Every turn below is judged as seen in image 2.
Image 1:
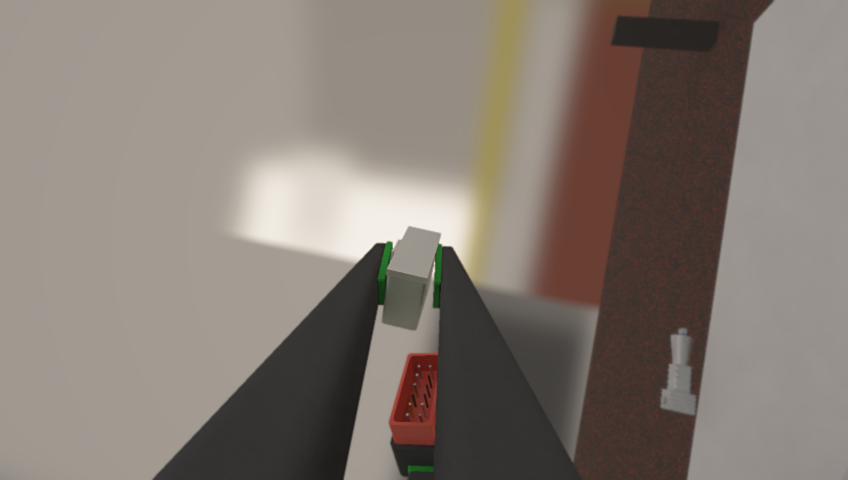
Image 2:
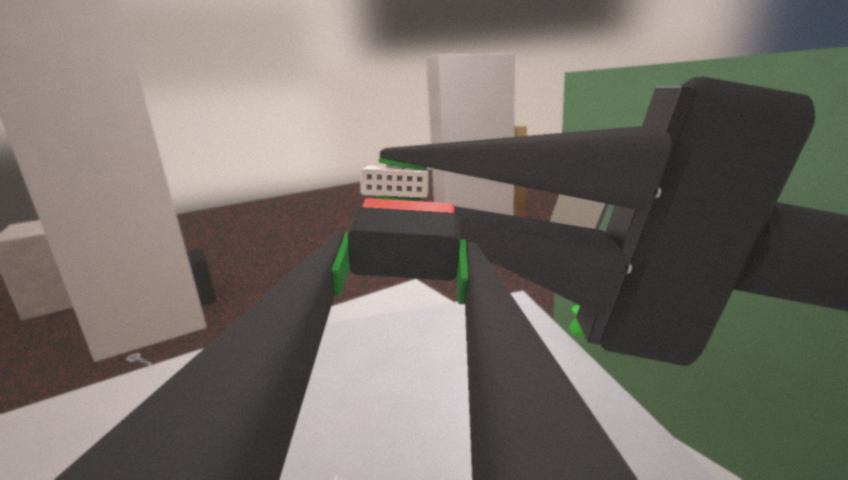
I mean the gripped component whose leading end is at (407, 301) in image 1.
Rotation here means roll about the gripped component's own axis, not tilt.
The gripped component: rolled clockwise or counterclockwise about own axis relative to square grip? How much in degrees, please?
counterclockwise, 6.7 degrees
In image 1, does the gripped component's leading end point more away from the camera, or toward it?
away
